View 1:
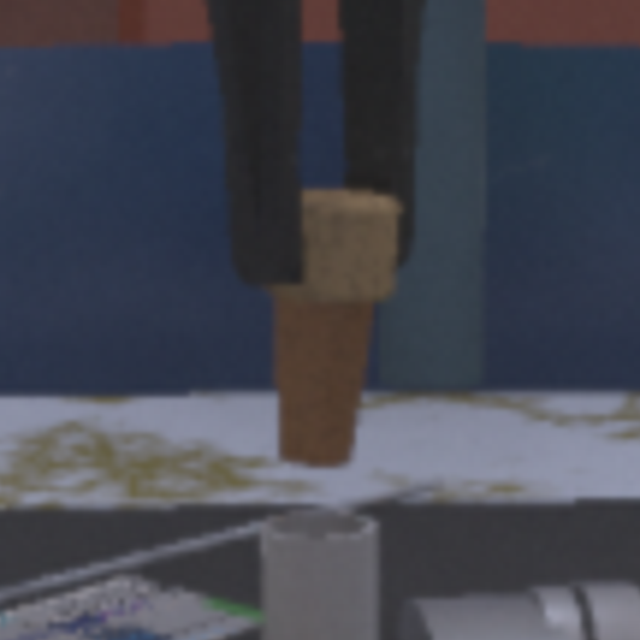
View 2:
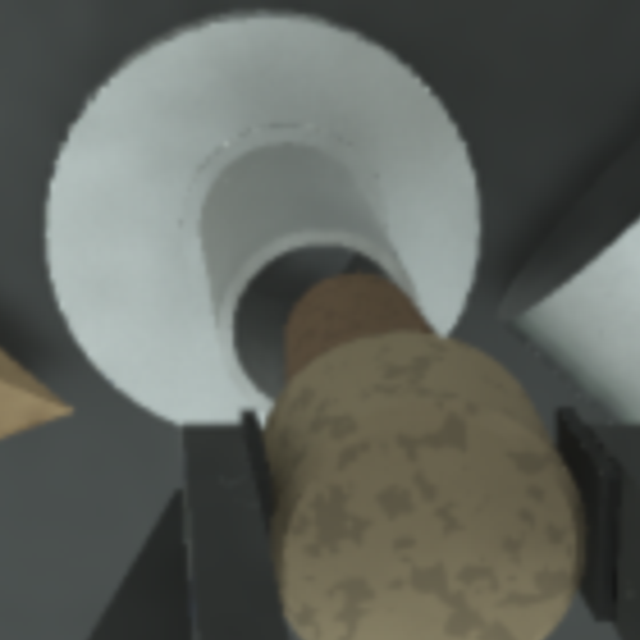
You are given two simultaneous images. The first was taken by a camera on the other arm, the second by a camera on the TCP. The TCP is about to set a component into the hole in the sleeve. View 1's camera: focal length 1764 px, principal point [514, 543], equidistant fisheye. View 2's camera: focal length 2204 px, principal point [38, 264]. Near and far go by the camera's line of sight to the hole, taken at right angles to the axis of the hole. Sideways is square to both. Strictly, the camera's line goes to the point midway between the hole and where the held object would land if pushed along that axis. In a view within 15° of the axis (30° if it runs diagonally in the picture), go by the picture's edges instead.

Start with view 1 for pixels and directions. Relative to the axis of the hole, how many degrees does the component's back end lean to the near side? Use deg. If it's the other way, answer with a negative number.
2
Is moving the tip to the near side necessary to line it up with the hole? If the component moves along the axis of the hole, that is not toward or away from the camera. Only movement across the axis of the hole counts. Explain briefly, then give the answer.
View 1: tip at [315, 458], hole at [318, 525]
View 2: tip at [354, 339], hole at [320, 329]
Let g be the gap along the axis, d the offset away from view 1's camera, and s the offset to the right in view 1
s ≈ -0.4 mm
In view 1 it looks 11.4 mm out along the axis: 0.97 g + 0.25 d = 11.4
In view 2 it looks 2.5 mm across the axis (right is positive): 0.93 d + 0.37 s = 2.5
Solving: g = 11.0 mm, d = 2.8 mm
Final answer: Yes
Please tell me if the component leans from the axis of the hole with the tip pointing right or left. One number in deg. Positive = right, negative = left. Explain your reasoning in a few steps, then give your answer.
Tip at [315, 458]
30 mm back along its center line: [325, 283]
If it were straight, that would be at [314, 282]
The difference has a component of 11.4 px right
At about 6.02 px/mm, that's 11.4 / 6.02 = 1.9 mm
Its back end leans asin(1.9 / 30) = 4° that way, so its tip points left
Final answer: -4
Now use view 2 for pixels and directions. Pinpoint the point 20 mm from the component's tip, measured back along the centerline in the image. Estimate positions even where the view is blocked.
[383, 423]
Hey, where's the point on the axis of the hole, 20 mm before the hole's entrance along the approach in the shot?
[342, 391]
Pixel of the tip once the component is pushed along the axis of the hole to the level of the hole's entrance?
[341, 307]
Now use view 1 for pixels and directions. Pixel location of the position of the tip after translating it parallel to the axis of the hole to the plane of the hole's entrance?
[316, 521]
